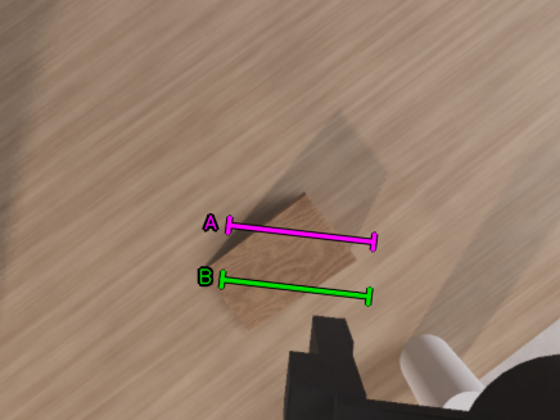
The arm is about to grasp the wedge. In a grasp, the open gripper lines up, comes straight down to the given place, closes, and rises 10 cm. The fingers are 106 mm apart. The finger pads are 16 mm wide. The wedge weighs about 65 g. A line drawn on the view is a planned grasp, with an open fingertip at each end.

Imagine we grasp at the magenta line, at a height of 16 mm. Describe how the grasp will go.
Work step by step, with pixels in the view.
Open fingertips: [229, 225] and [373, 242]
Way in: clear.
The fingers overlap it by 19 mm from their tips.
They meet a corner or a slope.
That's too steep for friction to hold.
Answer: It slips out as the fingers close.
